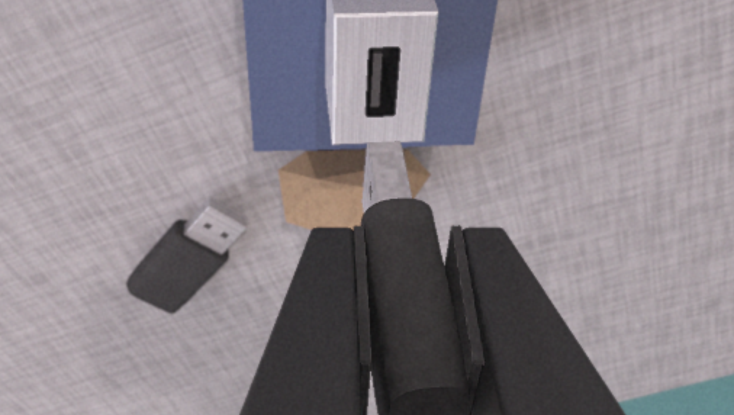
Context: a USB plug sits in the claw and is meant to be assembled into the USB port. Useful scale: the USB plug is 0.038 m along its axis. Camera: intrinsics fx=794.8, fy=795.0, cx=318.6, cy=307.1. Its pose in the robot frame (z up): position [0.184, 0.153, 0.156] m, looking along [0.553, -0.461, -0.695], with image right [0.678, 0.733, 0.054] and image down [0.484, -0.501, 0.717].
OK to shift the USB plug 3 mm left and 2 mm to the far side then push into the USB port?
No. That move goes the wrong way. Tilt the USB plug's back end 11° to the near side, pivoting on its leading end. Shift the USB plug 3 mm right and 2 mm to the far side. Then guide it straight in.
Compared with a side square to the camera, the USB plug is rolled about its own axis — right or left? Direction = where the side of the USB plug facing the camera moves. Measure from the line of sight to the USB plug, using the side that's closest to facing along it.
right
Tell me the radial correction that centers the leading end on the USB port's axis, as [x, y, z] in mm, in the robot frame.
[3.5, 1.2, 0.0]
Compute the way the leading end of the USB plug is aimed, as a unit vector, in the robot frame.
[-0.16, 0.10, -0.98]
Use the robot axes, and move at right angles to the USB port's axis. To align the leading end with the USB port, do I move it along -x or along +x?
+x
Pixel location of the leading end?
[380, 171]
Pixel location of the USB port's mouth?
[382, 83]
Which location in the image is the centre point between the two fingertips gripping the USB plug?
[403, 256]
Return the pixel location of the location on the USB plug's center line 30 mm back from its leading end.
[413, 361]
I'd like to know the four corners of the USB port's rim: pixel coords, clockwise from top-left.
[367, 47], [401, 46], [395, 116], [364, 117]
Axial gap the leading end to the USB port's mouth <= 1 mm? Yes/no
no
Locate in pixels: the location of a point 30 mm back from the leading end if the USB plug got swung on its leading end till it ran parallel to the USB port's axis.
[409, 332]
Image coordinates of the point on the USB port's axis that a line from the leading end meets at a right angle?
[402, 181]
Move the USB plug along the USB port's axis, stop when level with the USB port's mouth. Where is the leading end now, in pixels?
[362, 73]
